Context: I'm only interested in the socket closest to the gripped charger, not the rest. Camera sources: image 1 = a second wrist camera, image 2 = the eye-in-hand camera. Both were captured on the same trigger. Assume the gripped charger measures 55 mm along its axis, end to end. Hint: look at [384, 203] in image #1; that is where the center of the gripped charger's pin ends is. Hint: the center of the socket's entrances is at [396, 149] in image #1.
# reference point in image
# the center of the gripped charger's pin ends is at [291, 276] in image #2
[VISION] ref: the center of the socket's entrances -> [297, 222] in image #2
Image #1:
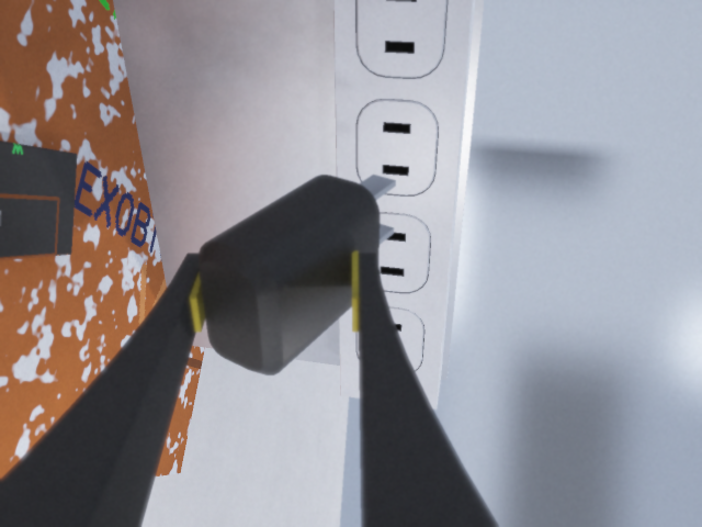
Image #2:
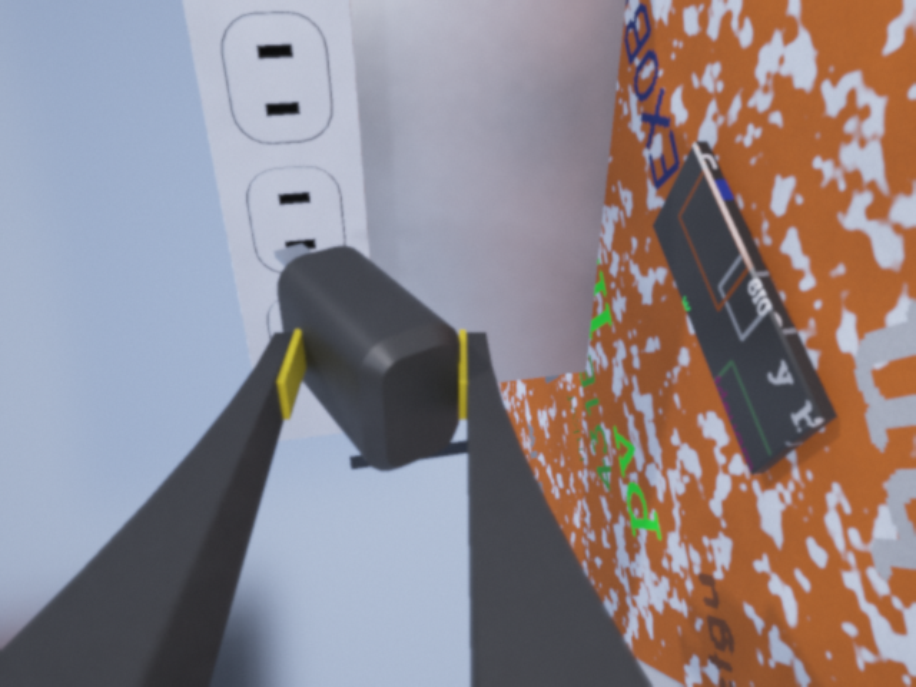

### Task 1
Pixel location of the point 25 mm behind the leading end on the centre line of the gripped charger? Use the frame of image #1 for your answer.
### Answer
[325, 247]
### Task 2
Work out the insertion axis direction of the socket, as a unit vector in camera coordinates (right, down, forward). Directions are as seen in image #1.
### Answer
[0.20, -0.52, 0.83]
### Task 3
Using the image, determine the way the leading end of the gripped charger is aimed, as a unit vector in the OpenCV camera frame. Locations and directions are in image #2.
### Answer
[-0.54, -0.45, 0.71]
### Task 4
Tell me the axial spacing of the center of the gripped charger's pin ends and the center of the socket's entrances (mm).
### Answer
32.0
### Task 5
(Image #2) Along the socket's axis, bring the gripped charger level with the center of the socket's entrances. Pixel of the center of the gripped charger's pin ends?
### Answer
[289, 219]
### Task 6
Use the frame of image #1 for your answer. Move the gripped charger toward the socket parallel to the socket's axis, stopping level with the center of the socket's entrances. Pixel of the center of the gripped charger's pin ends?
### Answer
[402, 153]
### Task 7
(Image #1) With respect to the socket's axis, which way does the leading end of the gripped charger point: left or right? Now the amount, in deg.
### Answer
20° right
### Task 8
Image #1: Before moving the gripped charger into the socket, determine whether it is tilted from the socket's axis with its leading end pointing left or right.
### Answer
Right
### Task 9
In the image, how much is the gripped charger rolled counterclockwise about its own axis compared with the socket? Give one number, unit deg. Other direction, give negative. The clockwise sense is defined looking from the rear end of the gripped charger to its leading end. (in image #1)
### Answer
0
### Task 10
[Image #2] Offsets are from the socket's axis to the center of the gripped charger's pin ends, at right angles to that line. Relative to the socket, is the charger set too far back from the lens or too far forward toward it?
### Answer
Too far forward toward the lens, 0.8 mm.
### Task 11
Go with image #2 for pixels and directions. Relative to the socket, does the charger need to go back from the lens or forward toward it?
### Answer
Back from the lens, 0.8 mm.
